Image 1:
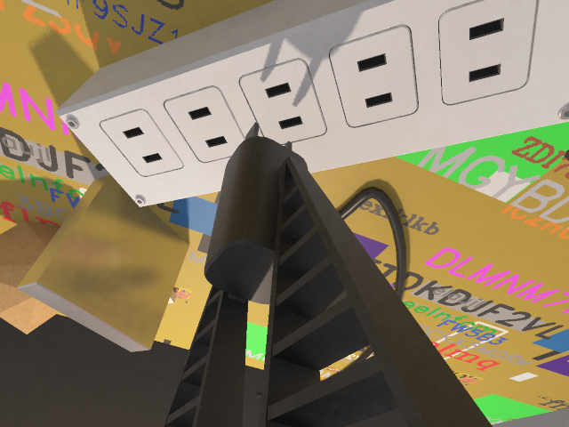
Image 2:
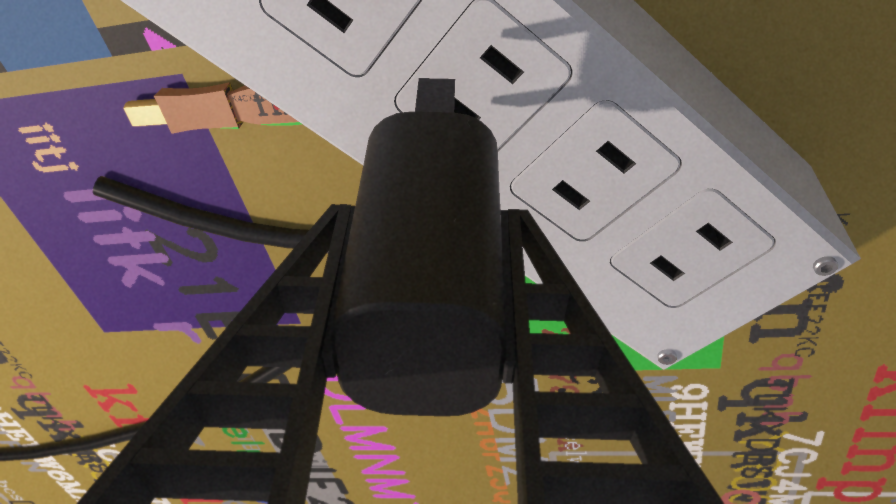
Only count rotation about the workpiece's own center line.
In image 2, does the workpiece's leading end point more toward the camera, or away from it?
Away

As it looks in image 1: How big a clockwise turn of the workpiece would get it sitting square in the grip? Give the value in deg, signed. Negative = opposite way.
0

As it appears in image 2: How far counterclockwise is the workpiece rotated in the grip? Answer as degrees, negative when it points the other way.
0
